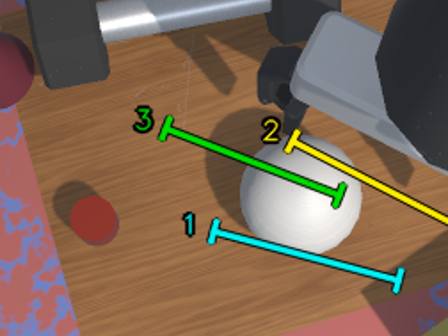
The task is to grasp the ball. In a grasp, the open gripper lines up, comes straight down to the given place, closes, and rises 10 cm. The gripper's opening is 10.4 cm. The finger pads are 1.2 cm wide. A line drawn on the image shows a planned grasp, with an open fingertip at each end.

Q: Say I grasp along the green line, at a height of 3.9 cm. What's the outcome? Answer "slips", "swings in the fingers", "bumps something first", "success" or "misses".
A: bumps something first
